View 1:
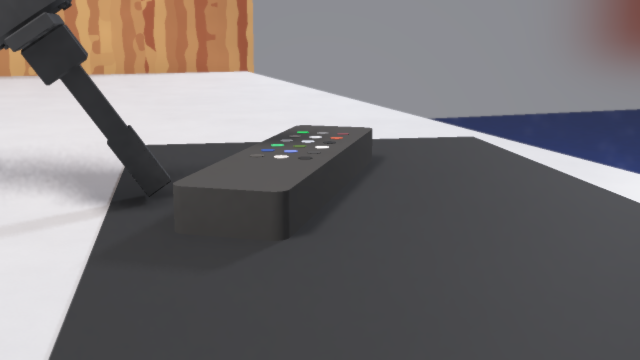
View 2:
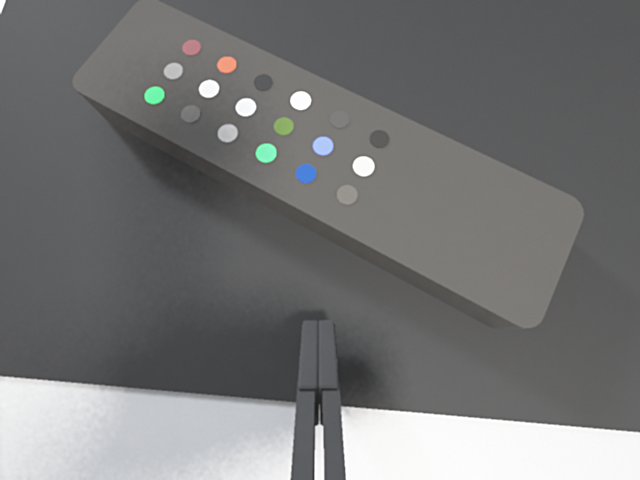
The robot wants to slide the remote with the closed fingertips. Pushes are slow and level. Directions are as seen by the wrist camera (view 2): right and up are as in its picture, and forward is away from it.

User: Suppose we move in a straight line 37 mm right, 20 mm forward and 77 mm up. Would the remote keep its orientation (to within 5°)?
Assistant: No
